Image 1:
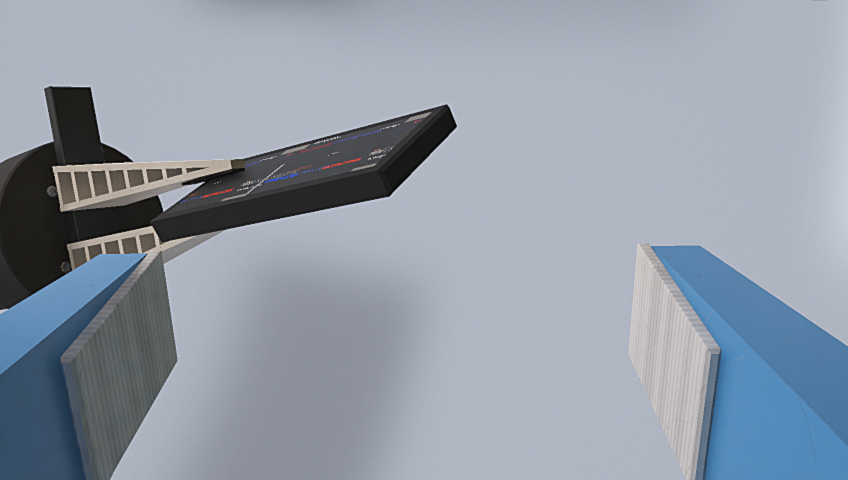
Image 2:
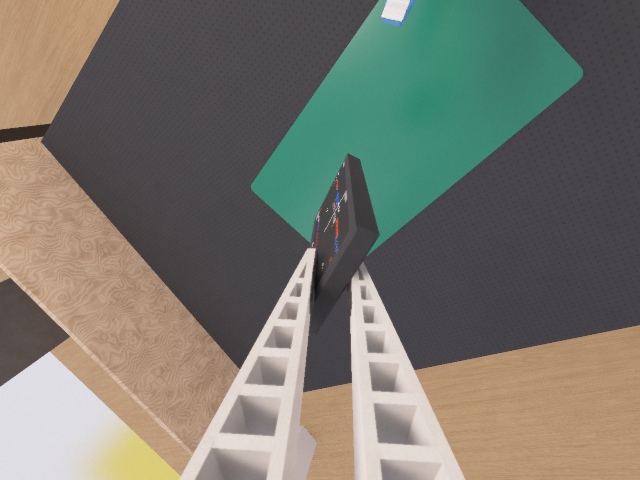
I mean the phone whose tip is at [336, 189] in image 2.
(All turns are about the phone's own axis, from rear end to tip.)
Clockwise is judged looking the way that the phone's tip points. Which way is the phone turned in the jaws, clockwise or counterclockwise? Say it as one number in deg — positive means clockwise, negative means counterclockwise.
+24
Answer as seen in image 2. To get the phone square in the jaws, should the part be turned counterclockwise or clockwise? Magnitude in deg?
24° counterclockwise
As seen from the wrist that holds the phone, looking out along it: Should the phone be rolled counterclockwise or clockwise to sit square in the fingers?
counterclockwise
